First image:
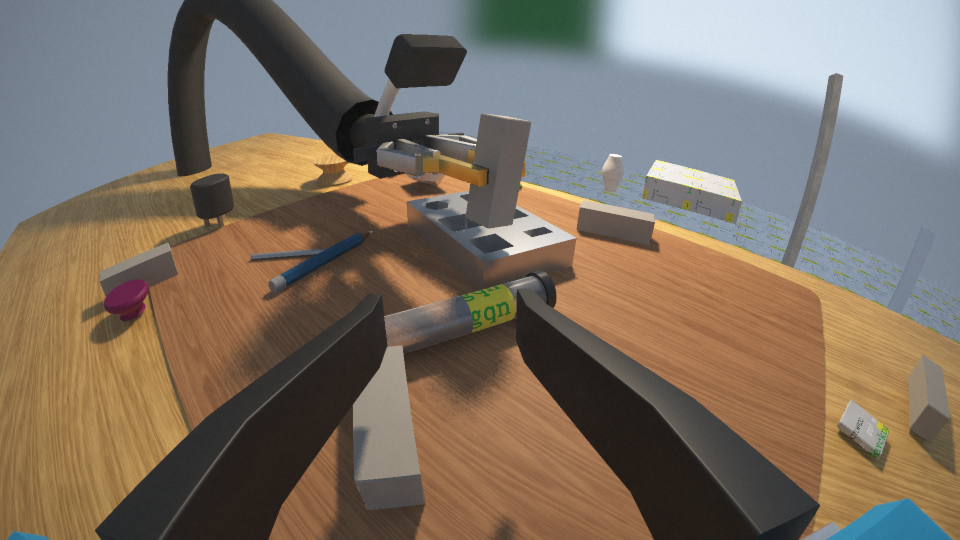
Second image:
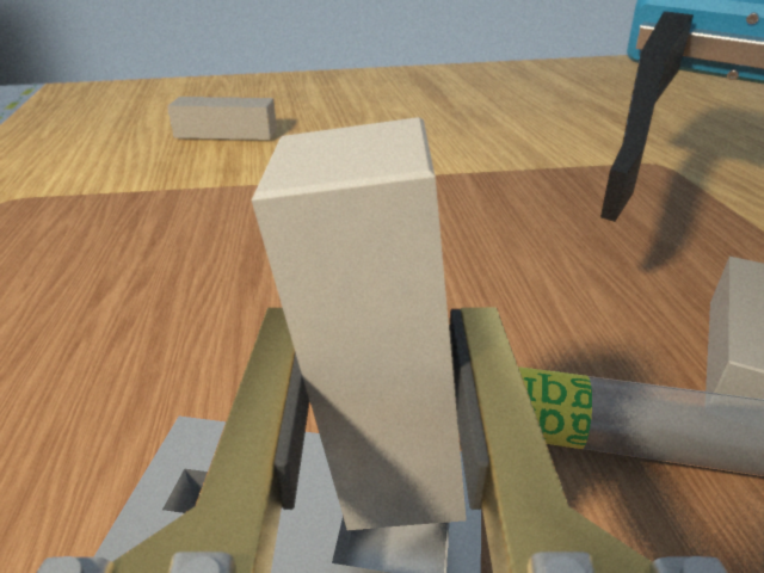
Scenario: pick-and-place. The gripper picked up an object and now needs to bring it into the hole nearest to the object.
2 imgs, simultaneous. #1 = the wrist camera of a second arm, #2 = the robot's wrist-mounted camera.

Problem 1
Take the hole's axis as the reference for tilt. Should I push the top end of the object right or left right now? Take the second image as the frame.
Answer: Right
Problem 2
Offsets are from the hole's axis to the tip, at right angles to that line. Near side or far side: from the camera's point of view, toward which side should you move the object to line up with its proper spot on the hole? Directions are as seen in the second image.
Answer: Far side
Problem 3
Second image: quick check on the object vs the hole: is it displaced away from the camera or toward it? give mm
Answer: toward the camera, 1 mm
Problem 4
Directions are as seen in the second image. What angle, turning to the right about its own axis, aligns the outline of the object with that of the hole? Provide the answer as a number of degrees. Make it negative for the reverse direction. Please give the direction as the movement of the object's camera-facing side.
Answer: -9
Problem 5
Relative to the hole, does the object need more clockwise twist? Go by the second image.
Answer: Yes.
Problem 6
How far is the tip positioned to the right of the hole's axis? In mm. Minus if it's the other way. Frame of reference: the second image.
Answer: 2
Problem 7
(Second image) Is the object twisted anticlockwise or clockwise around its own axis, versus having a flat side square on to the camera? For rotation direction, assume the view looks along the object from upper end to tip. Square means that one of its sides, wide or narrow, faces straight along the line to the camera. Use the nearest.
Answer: clockwise
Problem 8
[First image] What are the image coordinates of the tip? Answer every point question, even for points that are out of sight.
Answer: [488, 221]
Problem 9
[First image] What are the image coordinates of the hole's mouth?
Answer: [490, 243]
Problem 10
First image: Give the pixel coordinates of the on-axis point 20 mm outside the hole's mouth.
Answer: [491, 218]
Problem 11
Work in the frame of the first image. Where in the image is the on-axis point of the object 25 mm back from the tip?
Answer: [494, 188]
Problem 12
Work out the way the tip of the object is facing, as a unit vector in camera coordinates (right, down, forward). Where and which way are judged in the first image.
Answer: [-0.15, 0.89, 0.43]
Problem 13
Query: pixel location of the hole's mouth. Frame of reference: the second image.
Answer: [395, 520]
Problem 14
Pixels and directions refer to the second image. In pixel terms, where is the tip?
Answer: [404, 477]
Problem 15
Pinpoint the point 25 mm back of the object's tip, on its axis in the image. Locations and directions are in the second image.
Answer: [390, 396]
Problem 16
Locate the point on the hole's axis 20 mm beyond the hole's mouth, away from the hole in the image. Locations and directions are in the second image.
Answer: [397, 466]
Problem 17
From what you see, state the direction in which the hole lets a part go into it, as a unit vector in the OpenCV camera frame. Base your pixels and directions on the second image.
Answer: [0.00, 0.83, 0.56]
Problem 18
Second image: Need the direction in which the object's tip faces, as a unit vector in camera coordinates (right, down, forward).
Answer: [0.14, 0.83, 0.55]
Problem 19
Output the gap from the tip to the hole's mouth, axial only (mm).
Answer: 17 mm
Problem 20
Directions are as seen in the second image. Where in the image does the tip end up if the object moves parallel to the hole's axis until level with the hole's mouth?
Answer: [403, 523]
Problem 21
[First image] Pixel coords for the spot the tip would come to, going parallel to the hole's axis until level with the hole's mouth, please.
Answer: [487, 243]
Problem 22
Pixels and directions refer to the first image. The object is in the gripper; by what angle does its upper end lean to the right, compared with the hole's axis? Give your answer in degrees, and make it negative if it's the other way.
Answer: 6
